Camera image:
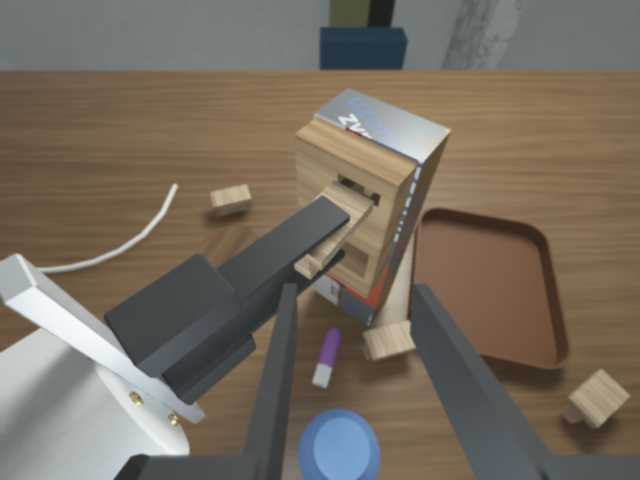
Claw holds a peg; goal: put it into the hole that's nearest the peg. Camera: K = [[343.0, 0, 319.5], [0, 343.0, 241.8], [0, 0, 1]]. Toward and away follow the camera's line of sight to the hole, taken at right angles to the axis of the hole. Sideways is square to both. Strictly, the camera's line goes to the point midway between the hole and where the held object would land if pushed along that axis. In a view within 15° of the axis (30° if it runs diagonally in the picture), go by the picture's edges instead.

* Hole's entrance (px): (356, 201)
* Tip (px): (351, 206)
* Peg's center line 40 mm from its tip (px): (301, 262)
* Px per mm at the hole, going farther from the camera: 1.2
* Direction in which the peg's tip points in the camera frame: [0.60, -0.67, 0.44]
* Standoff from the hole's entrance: 3.9 mm
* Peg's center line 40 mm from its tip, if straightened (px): (301, 259)
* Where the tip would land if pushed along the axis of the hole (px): (356, 201)

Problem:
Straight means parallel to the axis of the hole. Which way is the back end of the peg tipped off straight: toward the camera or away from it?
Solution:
The back end is tipped away from the camera.

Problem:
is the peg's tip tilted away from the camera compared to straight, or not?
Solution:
no
